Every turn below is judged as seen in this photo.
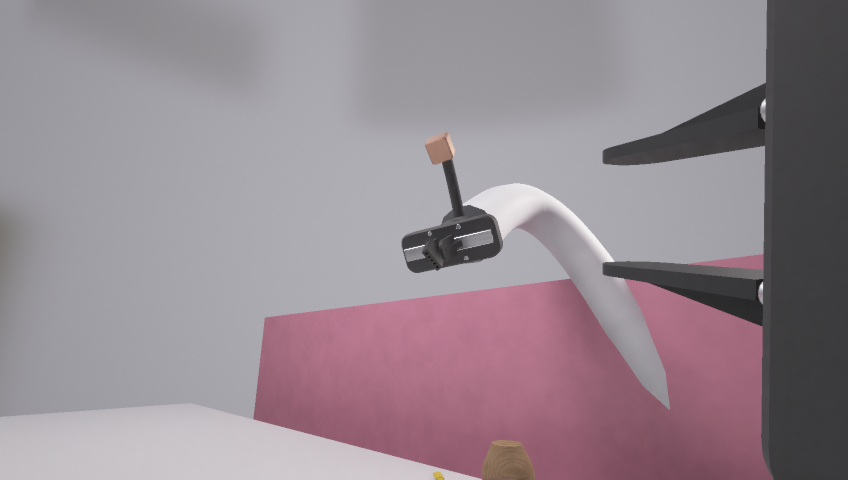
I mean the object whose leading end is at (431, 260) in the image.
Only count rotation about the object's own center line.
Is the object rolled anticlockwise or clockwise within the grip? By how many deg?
18.0° anticlockwise
